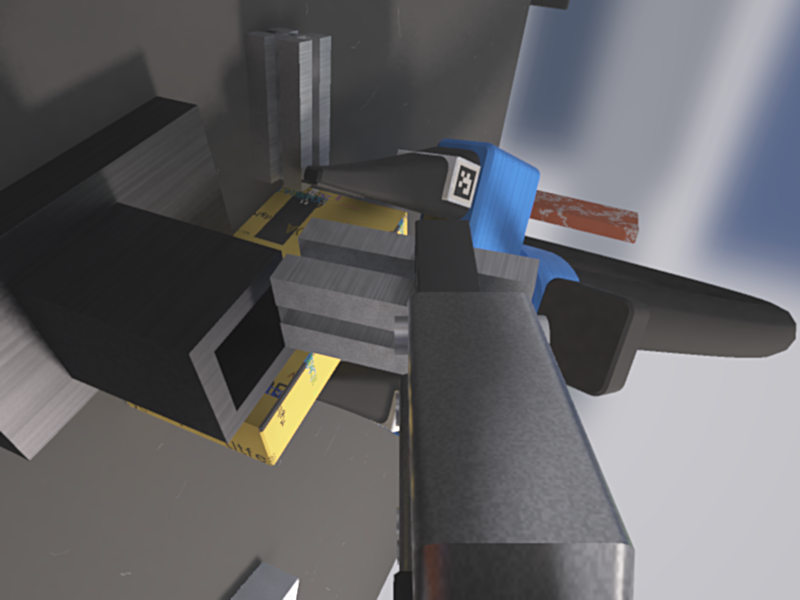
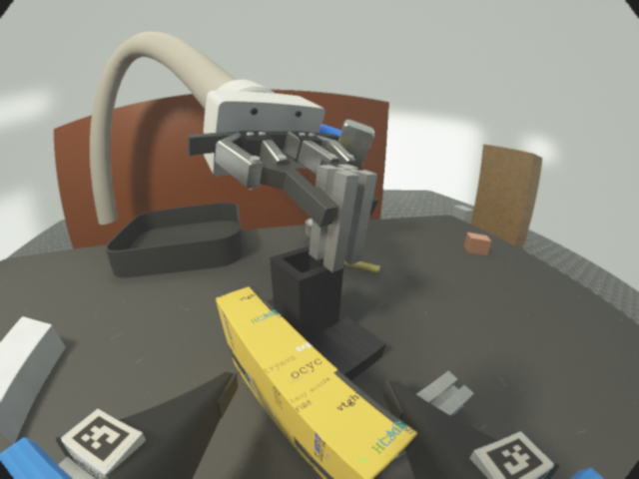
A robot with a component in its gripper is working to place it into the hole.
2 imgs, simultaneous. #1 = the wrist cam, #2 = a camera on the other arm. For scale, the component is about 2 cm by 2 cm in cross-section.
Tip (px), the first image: [298, 282]
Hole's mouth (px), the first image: [254, 347]
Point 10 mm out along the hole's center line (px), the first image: [295, 362]
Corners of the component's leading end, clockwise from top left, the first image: [311, 217], [321, 285], [285, 346], [270, 277]
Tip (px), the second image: [334, 257]
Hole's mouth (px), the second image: [306, 260]
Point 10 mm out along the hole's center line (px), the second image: [306, 244]
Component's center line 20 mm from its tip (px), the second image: [339, 224]
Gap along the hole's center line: 4.5 mm
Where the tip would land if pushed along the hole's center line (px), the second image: [334, 264]
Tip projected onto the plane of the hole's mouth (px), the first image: [280, 276]

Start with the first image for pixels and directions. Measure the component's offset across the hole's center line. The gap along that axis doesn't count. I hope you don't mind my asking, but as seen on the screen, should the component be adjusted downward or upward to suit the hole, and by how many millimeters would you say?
Downward, 16.3 mm

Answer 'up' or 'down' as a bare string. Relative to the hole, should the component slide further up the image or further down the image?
down

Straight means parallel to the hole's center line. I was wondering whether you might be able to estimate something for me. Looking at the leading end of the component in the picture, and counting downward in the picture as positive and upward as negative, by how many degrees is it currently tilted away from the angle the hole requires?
+5°

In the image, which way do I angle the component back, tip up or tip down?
Tip up

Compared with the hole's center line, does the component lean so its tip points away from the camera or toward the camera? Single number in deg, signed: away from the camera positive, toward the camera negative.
-4
